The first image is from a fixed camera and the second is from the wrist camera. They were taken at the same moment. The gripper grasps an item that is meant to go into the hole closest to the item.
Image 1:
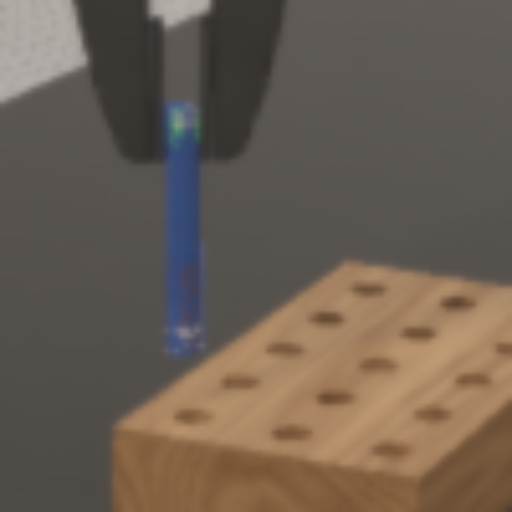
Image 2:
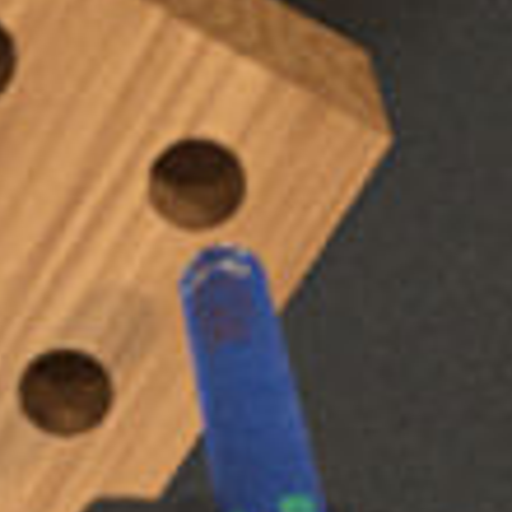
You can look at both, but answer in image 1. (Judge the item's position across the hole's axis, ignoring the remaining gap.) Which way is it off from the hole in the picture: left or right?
Left

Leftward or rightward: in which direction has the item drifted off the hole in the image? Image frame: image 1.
Leftward

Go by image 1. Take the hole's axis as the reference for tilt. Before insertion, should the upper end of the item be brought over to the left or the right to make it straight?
right

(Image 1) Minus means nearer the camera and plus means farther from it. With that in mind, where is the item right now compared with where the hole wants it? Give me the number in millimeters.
+3.1 mm

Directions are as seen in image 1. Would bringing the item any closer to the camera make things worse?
No
